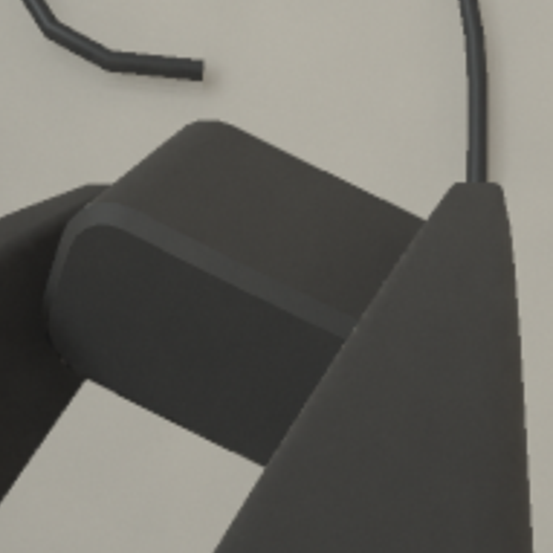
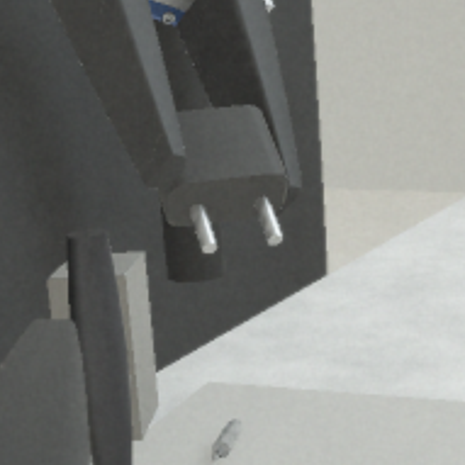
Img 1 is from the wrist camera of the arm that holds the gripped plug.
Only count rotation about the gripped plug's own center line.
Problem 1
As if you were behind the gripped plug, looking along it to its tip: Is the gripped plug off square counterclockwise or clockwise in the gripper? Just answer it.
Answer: clockwise

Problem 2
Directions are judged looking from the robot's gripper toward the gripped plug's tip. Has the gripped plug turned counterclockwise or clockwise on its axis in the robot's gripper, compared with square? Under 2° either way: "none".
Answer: clockwise

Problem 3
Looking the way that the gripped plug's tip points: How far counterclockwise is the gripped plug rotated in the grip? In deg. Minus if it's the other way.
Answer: -27
